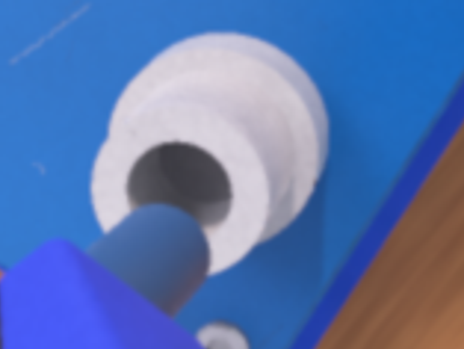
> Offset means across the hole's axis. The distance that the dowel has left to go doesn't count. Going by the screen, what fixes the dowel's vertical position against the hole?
Bring it lower
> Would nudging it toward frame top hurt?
Yes
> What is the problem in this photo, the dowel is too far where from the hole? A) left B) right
B
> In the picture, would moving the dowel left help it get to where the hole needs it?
Yes
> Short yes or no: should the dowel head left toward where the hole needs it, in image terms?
Yes
